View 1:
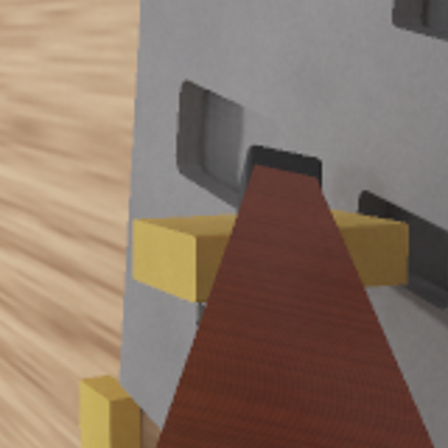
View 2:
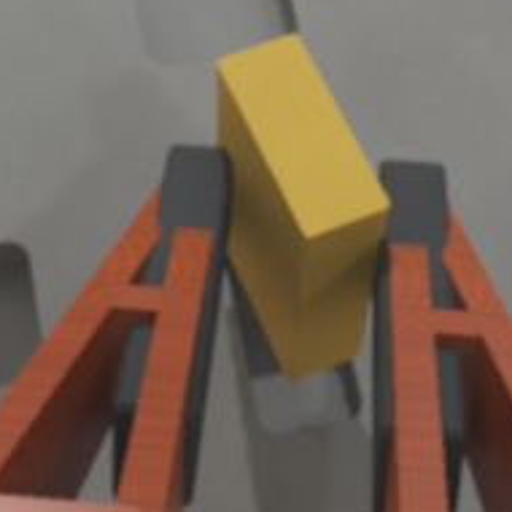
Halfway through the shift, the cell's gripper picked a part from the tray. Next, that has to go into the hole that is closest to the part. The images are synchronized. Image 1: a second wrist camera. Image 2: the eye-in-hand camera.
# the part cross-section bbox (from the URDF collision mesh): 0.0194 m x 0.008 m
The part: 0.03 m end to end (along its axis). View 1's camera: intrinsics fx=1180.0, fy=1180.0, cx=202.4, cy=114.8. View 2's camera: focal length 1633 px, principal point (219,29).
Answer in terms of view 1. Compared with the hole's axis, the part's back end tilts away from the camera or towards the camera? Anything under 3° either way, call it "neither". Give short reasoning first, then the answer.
If it were straight, the part would be seen about 56° from end-on
It's seen about 57° from end-on
Its back end leans 57 - 56 = 1° away from the camera, so its tip points towards the camera
So: neither
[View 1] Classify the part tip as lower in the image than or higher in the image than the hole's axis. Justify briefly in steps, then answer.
Tip at (365,244), hole at (401,247)
Gap along the axis ≈ 4.2 mm
Pushed straight in, it lands at (391,241)
Its miss has a component of 6.5 px up in the image
Scale that way ≈ 7.33 px/mm
Offset = 6.5 / 7.33 = 0.9 mm
So: Higher
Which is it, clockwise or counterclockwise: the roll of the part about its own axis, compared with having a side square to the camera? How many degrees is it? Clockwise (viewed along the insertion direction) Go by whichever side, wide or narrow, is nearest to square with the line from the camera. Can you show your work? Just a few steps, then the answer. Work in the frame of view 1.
Across its tip, its midline runs from (365,273) to (366,215)
Square to the camera, that would run from (368,273) to (363,215)
So it's rolled about 9° clockwise
So: Clockwise, 9°
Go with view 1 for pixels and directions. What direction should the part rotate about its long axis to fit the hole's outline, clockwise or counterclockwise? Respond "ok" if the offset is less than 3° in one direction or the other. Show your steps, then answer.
Across its tip, its midline runs from (365,273) to (366,215)
Matched to the hole, that would run from (362,272) to (369,216)
So it's rolled about 12° counterclockwise
So: Clockwise
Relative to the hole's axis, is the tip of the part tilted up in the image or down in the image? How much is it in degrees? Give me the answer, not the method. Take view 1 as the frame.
Down, 2°
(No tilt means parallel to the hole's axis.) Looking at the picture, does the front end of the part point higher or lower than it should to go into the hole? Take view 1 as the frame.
lower
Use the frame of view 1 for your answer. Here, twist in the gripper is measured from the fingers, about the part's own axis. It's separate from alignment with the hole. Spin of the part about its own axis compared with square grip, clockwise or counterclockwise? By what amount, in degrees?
Counterclockwise, 28°
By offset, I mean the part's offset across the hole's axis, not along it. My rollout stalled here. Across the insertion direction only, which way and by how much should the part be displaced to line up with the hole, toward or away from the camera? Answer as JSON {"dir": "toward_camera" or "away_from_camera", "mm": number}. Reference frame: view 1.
{"dir": "toward_camera", "mm": 2.3}
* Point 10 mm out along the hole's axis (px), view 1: (340,254)
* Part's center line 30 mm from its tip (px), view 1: (165,258)
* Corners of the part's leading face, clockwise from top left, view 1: (328,208), (408,223), (407,284), (328,263)
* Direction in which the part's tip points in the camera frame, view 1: [0.90, -0.01, 0.44]
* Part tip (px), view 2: (286,286)
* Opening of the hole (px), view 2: (290,325)
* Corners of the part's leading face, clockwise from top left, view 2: (213,222), (282,196), (362,354), (289,383)
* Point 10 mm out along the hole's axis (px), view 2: (293,284)
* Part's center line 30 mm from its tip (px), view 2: (300,133)
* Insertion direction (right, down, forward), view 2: [0.01, 0.55, 0.83]
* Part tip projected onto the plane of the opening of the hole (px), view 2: (285,303)
